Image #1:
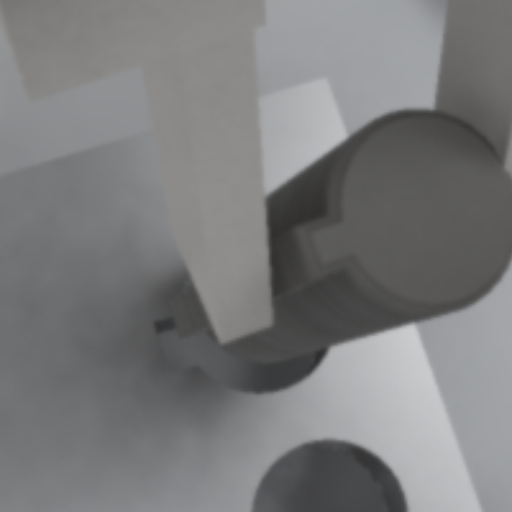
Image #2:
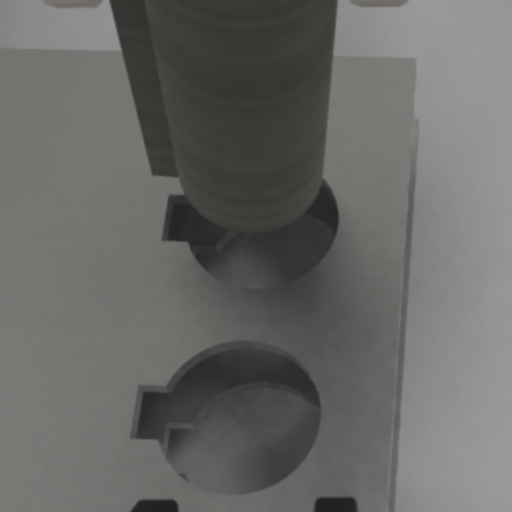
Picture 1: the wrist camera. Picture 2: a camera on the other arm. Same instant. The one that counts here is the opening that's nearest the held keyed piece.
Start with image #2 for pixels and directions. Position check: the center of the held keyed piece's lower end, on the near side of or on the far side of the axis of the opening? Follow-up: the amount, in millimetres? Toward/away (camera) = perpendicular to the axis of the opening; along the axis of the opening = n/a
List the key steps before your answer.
Tip at (251, 170), opening at (262, 220)
Gap along the axis ≈ 9.5 mm
Pushed straight in, it lands at (263, 209)
Its miss has a component of 10.6 px to the far side
Scale that way ≈ 6.03 px/mm
Offset = 10.6 / 6.03 = 1.8 mm
=> 1.8 mm to the far side

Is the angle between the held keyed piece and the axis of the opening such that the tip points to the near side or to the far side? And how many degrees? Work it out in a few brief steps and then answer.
Tip at (251, 170)
30 mm back along its center line: (243, 31)
If it were straight, that would be at (200, 6)
The difference has a component of 31.6 px to the near side
At about 7.46 px/mm, that's 31.6 / 7.46 = 4.2 mm
Its upper end leans asin(4.2 / 30) = 8° that way, so its tip points to the far side
=> 8° to the far side

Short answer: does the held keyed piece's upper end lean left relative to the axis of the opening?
No

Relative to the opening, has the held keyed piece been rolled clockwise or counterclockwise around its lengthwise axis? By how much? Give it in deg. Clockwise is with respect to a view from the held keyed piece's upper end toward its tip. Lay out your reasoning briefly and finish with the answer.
Across its tip, its midline runs from (174, 163) to (326, 177)
Matched to the opening, that would run from (174, 161) to (326, 179)
So it's rolled about 2° counterclockwise
=> 2° counterclockwise
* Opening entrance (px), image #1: (258, 314)
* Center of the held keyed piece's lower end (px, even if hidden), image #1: (260, 290)
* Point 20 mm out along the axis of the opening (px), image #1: (274, 289)
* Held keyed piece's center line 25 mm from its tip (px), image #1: (323, 260)
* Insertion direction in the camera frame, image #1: [-0.14, 0.10, 0.98]
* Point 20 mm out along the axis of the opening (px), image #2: (234, 133)
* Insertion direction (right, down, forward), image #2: [0.03, 0.35, 0.94]
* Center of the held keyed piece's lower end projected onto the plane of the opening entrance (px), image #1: (253, 302)

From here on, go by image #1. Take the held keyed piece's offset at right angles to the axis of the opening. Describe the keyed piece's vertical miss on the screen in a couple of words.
Too far up
